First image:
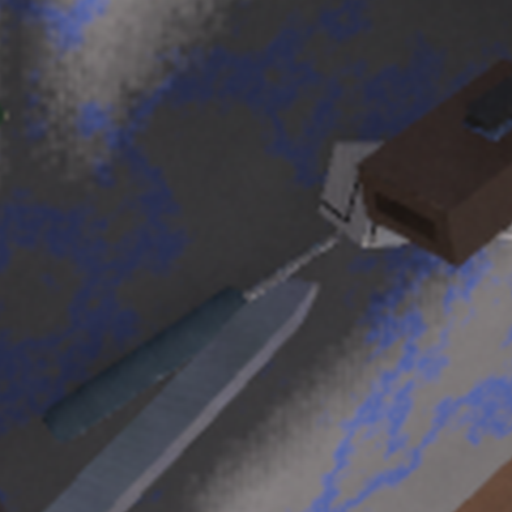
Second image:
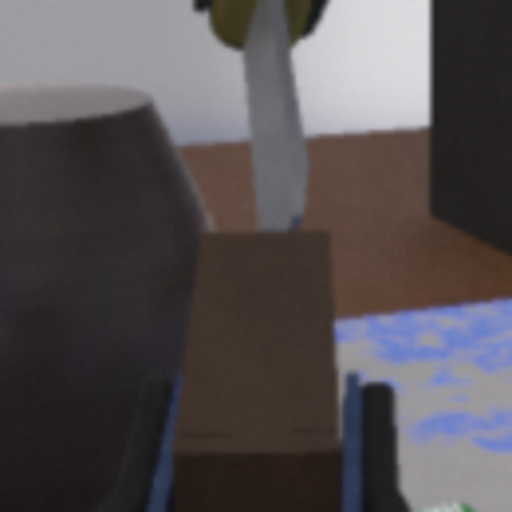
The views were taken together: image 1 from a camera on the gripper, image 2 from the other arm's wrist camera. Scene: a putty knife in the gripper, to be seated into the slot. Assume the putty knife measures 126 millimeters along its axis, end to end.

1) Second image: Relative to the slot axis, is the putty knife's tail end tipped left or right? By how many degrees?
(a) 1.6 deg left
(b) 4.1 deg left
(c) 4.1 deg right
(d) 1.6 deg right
b
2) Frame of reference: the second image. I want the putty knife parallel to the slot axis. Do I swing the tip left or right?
left
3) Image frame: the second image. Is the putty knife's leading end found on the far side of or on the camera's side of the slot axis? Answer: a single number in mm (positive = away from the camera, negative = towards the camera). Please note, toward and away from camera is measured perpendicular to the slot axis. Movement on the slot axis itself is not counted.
0
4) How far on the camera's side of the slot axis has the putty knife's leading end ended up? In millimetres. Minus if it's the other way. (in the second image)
0
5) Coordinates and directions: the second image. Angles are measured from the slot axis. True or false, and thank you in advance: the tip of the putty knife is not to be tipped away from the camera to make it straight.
True
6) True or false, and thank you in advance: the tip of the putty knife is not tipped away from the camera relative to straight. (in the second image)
False
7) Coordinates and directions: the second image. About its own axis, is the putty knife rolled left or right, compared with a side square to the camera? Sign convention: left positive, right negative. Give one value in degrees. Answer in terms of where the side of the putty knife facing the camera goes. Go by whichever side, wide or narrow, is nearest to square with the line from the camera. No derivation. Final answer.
-22.4
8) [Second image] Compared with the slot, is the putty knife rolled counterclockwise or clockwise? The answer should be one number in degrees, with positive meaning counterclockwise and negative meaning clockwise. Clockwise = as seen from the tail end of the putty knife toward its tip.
+17.3
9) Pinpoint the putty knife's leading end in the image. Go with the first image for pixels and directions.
(301, 282)
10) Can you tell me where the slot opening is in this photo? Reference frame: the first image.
(405, 216)
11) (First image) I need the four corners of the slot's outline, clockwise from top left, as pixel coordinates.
(372, 189), (435, 221), (438, 243), (376, 210)
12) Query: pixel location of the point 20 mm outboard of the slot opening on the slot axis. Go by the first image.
(323, 277)
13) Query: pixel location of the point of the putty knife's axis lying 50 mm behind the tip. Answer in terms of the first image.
(98, 496)
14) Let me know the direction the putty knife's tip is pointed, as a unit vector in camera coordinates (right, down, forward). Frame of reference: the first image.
[0.69, -0.67, 0.27]
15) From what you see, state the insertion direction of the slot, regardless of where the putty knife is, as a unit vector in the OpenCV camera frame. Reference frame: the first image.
[0.80, -0.56, 0.20]
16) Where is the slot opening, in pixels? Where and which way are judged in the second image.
(269, 335)
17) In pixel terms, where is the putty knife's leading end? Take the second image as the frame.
(288, 243)
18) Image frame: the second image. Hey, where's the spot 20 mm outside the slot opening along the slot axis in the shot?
(271, 256)
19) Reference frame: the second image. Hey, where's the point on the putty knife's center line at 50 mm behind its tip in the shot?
(265, 57)
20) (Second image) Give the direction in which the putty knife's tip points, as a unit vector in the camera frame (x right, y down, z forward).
[0.10, 0.57, -0.82]
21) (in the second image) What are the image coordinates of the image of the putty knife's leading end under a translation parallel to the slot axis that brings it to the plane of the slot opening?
(287, 337)
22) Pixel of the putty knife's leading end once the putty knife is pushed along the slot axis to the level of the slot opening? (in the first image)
(402, 207)
